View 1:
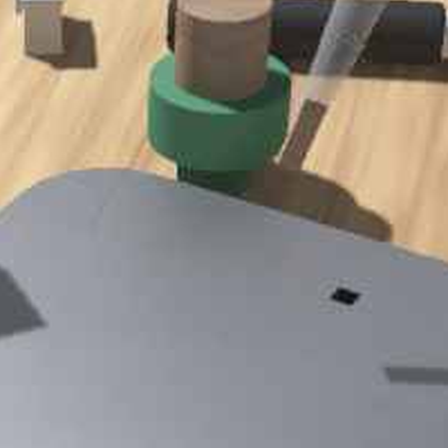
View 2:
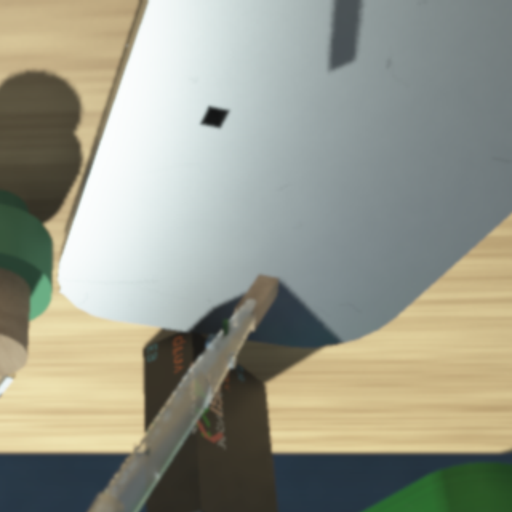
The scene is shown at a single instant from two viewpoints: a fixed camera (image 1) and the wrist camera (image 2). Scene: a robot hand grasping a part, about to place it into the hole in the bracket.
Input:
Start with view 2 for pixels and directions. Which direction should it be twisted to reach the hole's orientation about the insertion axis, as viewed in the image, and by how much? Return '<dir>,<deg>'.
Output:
clockwise,25
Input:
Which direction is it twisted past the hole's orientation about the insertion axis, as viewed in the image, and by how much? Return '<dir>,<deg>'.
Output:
counterclockwise,25
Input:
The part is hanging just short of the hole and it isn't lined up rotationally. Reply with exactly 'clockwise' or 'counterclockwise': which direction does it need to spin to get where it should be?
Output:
clockwise
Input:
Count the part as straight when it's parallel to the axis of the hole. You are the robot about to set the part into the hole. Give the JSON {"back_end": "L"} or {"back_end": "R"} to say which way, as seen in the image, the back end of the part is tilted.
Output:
{"back_end": "L"}
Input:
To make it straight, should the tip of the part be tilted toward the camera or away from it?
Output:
The tip should be tilted 24° toward the camera.
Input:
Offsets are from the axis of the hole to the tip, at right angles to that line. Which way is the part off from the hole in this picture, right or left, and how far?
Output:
Right, 6.6 mm
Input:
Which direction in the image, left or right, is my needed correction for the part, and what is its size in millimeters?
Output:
Left, 6.6 mm
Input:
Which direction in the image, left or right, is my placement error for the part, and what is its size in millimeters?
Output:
Right, 6.6 mm
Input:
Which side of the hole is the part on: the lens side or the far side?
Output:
the far side
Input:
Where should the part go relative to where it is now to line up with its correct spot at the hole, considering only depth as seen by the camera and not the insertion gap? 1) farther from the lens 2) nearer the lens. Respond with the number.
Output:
2
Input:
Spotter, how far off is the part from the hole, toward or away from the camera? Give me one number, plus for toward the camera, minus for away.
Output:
-12.2 mm
